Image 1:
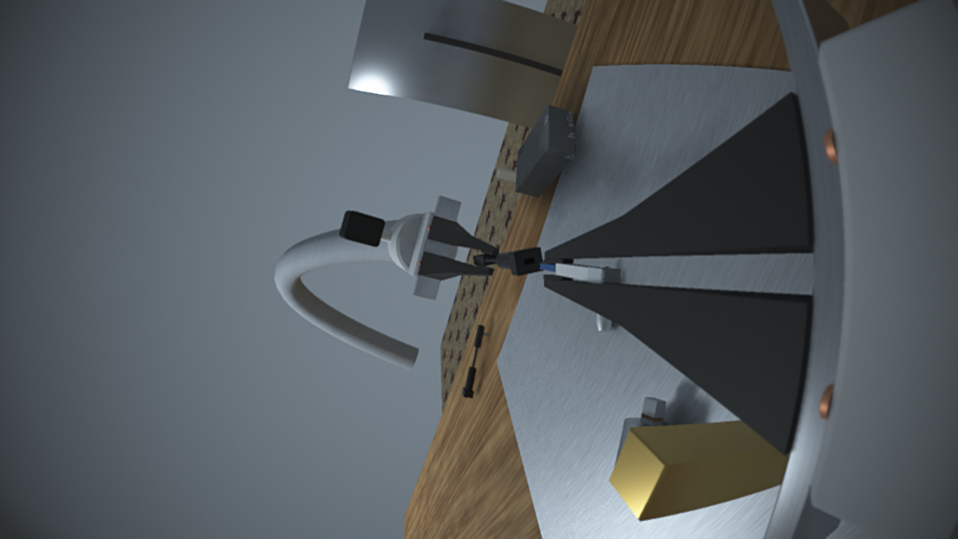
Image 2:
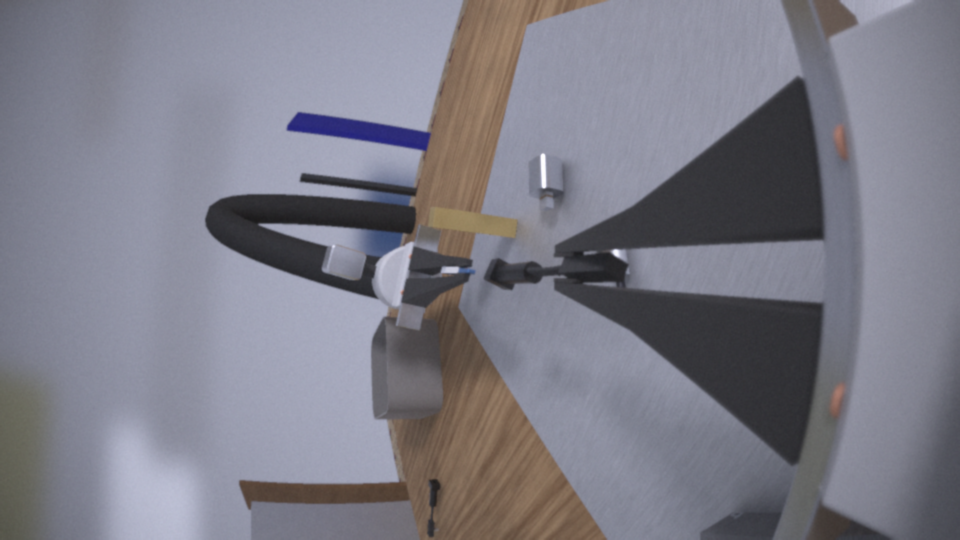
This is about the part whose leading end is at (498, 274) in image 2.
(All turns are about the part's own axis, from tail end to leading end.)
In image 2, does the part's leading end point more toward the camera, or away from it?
away

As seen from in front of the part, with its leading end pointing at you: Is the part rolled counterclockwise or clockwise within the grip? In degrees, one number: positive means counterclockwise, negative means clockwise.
+25
